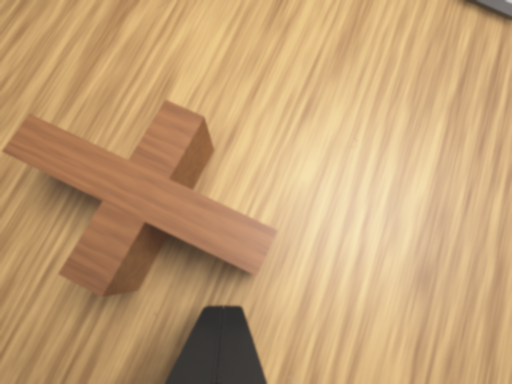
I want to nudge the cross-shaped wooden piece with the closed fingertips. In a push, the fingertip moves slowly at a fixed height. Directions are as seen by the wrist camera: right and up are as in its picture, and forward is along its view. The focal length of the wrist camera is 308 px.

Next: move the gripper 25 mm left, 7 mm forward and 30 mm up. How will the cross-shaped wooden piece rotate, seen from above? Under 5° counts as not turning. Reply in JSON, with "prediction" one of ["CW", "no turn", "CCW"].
{"prediction": "no turn"}

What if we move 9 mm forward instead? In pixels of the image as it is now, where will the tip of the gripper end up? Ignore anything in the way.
(225, 300)

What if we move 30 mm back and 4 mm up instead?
(212, 335)
